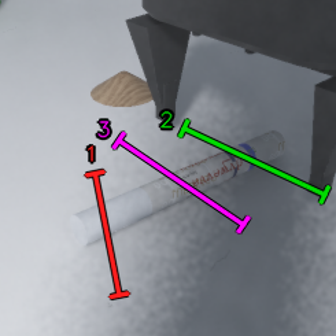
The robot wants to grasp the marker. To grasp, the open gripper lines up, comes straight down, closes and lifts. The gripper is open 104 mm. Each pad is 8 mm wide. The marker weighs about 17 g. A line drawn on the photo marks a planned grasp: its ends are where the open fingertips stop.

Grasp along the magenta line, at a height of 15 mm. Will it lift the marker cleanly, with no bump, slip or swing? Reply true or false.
false
